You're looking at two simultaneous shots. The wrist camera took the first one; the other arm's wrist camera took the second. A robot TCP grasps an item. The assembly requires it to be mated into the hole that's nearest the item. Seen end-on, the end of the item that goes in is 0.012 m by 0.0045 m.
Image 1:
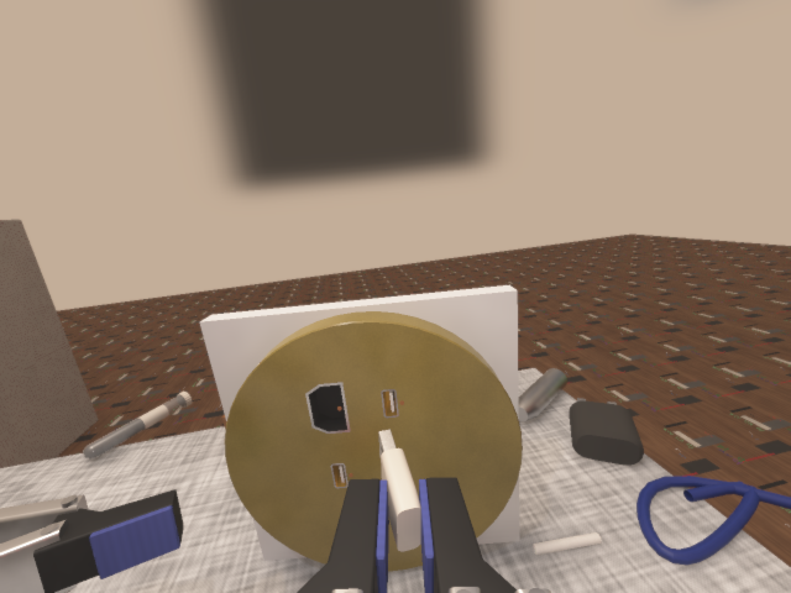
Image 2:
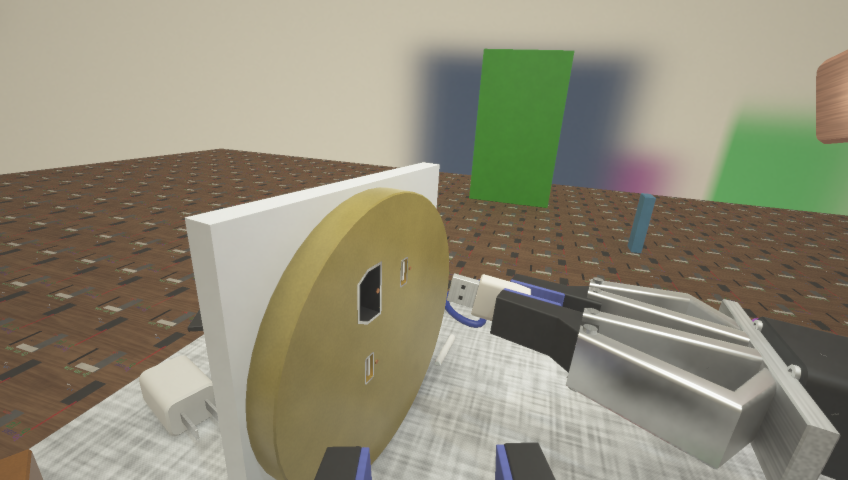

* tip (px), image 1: (384, 442)
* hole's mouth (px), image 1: (390, 403)
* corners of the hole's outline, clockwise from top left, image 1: (382, 391), (394, 390), (397, 415), (385, 416)
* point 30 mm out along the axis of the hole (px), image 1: (388, 450)
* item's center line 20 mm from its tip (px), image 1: (397, 488)
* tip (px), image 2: (450, 286)
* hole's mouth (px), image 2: (404, 272)
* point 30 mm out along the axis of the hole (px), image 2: (462, 288)
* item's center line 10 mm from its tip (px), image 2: (471, 293)
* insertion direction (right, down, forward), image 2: [-0.89, -0.20, 0.41]
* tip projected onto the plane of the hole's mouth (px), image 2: (402, 273)
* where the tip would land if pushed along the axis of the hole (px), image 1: (386, 404)

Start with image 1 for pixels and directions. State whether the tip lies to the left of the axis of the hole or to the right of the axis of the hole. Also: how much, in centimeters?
0.14 cm left

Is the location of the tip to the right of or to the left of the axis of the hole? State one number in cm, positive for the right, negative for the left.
-0.14

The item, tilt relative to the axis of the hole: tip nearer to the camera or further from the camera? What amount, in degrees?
6.2° nearer

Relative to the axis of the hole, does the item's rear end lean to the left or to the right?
right

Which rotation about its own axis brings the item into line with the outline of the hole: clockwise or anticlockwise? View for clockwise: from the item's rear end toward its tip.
anticlockwise

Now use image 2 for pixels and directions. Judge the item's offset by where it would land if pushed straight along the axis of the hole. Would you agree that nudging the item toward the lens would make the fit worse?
Yes

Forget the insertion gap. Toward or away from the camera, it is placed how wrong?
Too much toward the camera
